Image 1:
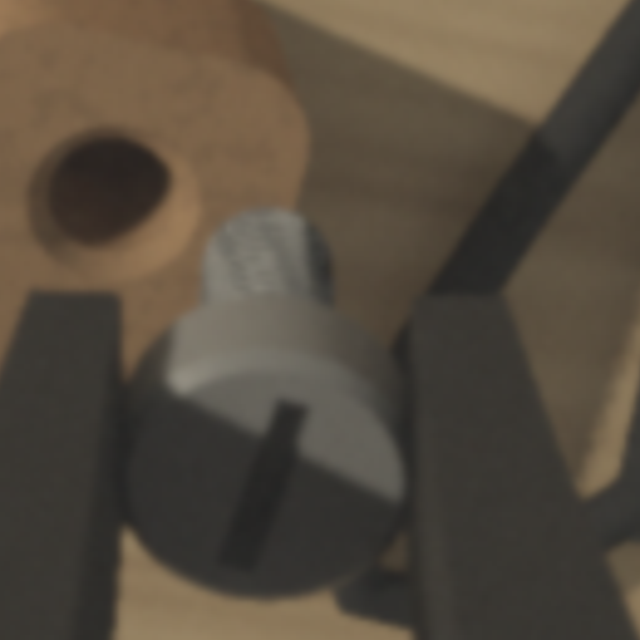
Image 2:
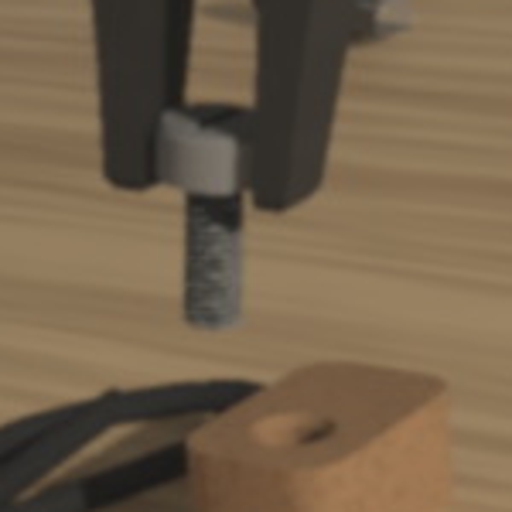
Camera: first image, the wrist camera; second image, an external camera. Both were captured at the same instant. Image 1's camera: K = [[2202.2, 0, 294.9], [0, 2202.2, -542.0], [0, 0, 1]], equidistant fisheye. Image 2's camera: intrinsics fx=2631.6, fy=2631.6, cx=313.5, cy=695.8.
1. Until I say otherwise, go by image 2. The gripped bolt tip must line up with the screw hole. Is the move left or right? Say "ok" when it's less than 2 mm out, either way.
right
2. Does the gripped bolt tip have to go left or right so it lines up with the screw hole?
right
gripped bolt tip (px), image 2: [212, 319]
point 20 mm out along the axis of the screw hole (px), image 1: [128, 344]
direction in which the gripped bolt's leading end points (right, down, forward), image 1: [-0.01, -0.07, 1.00]
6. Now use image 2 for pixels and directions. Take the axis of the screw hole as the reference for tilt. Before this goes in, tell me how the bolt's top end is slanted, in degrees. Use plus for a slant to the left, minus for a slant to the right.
-6°
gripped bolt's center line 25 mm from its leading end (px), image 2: [215, 136]
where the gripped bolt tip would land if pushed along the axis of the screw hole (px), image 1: [240, 155]
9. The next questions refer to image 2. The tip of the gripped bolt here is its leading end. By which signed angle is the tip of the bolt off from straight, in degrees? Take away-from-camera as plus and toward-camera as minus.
+4°
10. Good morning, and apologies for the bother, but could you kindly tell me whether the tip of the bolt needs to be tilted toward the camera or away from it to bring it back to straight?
Toward
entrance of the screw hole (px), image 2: [292, 429]
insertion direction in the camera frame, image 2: [0.07, 0.89, 0.46]
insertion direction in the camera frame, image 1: [-0.12, -0.10, 0.99]
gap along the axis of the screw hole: 16.4 mm
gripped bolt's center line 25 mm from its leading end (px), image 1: [265, 466]
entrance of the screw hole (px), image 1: [113, 204]
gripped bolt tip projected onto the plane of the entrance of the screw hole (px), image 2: [223, 435]
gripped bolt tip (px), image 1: [267, 262]
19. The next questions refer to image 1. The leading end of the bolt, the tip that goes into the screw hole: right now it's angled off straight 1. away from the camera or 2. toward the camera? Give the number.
1
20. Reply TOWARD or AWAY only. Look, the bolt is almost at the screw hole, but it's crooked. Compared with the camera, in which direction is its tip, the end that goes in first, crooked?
AWAY
